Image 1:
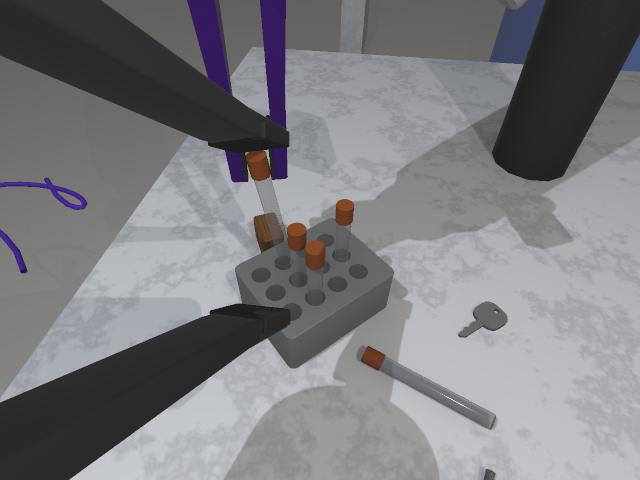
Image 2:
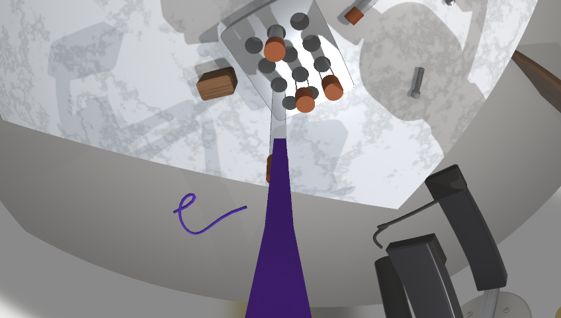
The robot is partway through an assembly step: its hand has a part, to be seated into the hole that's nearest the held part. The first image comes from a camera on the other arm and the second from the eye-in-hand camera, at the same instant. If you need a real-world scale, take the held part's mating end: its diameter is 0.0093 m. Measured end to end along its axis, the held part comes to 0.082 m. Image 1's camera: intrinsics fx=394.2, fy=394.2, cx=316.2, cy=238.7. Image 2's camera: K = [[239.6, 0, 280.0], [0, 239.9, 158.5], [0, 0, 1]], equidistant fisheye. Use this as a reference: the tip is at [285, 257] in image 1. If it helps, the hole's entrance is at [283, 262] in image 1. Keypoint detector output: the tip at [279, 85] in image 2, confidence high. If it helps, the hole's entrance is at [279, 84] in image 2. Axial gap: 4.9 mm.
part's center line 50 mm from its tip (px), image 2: [278, 133]
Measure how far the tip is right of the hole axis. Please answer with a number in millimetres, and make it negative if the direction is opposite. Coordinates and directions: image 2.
0.1
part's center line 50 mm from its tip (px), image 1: [269, 201]
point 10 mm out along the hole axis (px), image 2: [278, 90]
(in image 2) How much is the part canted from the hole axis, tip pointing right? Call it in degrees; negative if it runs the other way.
0
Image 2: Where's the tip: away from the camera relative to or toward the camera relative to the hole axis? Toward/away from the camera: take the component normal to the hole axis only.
toward
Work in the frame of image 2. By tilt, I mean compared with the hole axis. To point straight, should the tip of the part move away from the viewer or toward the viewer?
away
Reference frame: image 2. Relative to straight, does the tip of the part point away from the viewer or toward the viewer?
toward
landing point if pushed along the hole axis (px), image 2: [279, 83]
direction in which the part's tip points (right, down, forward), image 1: [0.13, 0.68, 0.72]
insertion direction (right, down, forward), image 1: [0.00, 0.70, 0.72]
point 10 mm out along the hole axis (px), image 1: [282, 252]
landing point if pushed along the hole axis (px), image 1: [286, 262]
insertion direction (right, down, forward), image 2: [0.00, -0.67, 0.74]
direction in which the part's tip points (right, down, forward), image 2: [0.01, -0.77, 0.64]
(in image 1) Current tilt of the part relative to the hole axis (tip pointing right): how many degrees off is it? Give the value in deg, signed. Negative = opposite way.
8
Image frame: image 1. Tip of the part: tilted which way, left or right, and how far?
8° to the right
